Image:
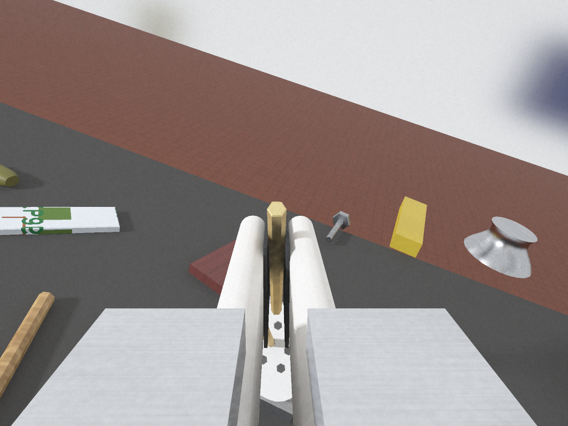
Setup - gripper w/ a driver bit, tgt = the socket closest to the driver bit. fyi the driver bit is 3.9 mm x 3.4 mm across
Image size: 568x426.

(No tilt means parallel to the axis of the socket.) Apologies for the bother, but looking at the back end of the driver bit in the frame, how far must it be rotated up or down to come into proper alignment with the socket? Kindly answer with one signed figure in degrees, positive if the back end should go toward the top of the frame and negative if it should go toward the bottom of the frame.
-6°

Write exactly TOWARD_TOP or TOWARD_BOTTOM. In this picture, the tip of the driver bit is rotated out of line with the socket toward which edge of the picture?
TOWARD_BOTTOM

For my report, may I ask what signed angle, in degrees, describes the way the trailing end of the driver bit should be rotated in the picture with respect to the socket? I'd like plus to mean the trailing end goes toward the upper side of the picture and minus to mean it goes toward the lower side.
-6°

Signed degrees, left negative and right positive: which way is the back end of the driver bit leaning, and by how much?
+2°

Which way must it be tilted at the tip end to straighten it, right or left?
right

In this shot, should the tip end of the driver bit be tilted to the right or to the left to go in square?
It should be tilted to the right.
